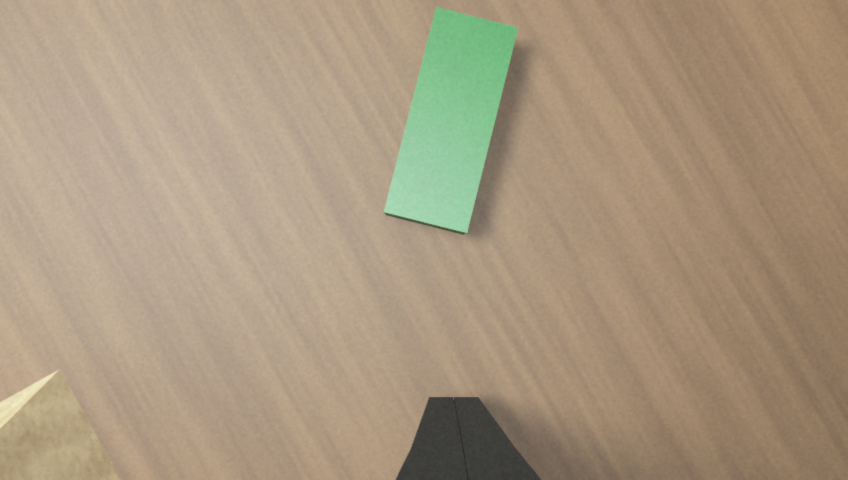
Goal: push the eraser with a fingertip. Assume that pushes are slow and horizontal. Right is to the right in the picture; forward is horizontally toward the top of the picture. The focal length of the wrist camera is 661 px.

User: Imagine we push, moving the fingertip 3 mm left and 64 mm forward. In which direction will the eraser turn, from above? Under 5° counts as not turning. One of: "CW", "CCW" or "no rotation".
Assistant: no rotation

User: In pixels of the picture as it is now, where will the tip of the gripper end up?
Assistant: (442, 168)

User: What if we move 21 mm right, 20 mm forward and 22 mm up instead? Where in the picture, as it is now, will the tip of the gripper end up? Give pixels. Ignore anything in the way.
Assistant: (550, 346)
